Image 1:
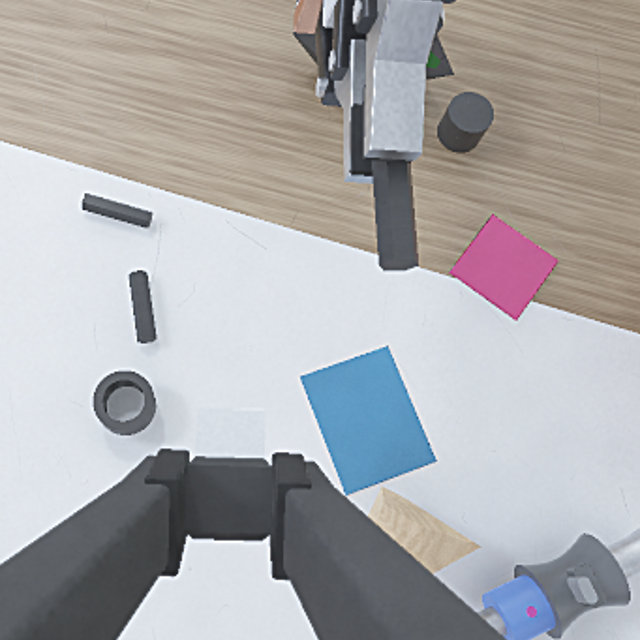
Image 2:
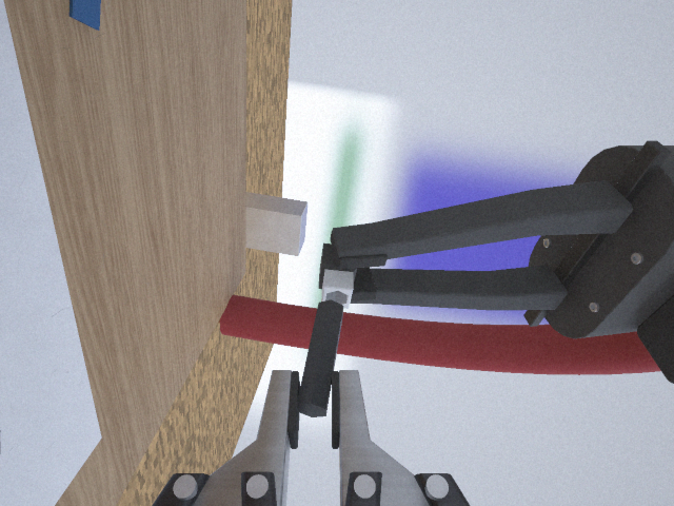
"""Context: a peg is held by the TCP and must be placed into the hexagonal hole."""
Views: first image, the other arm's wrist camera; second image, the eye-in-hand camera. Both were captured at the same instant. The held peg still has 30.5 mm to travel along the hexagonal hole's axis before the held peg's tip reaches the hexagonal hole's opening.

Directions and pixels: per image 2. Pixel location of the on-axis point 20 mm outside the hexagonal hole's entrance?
[335, 341]

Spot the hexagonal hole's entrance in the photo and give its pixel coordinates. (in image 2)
[336, 298]

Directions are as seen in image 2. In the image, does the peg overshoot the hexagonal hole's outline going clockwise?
No.

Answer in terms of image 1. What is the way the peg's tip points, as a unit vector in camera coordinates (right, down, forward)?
[0.02, 0.96, -0.27]

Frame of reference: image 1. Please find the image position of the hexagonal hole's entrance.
[232, 408]

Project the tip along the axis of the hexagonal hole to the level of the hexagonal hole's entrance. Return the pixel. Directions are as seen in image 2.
[334, 237]

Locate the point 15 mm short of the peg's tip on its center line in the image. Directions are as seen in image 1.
[393, 198]

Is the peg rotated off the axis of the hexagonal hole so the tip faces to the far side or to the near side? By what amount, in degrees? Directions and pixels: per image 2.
2° to the near side

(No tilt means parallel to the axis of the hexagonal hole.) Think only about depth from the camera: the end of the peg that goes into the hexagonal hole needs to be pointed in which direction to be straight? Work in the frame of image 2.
Away from the camera

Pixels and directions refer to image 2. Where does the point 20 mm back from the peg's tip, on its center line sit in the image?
[319, 369]

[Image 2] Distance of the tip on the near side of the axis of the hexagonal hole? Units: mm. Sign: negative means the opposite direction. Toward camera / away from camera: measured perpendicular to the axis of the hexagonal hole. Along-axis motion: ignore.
33

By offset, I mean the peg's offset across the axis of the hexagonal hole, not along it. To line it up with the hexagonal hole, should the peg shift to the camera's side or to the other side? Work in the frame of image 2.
the other side

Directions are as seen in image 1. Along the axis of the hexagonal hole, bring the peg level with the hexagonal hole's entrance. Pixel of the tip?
[398, 415]

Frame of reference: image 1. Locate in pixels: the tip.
[398, 265]

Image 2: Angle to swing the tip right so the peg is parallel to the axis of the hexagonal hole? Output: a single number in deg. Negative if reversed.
-7

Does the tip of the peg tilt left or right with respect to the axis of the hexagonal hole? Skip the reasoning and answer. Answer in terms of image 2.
Right

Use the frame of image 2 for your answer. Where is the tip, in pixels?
[331, 308]
